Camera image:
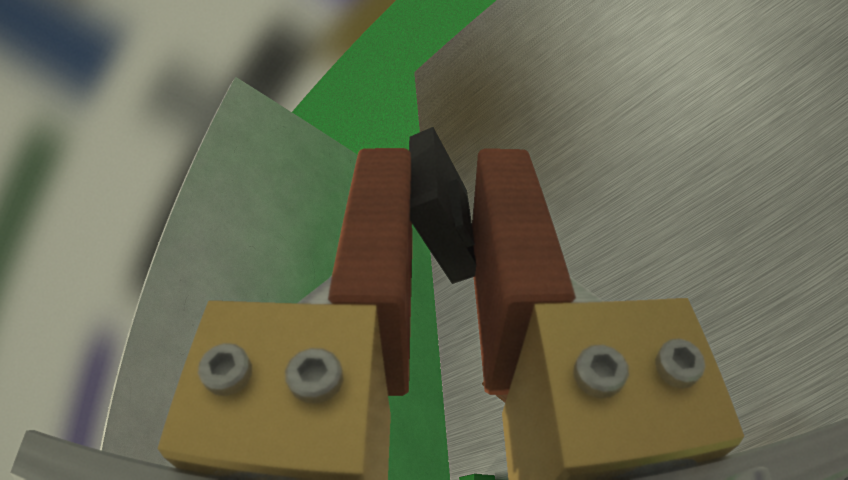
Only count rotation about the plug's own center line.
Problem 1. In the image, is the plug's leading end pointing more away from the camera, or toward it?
away
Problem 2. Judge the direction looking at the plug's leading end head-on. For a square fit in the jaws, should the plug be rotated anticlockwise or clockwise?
anticlockwise
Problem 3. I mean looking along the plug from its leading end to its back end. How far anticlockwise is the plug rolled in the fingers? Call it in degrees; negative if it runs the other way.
-26
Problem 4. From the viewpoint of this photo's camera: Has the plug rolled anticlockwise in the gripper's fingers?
yes
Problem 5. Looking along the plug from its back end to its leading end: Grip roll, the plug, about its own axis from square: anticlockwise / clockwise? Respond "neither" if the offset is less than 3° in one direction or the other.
anticlockwise
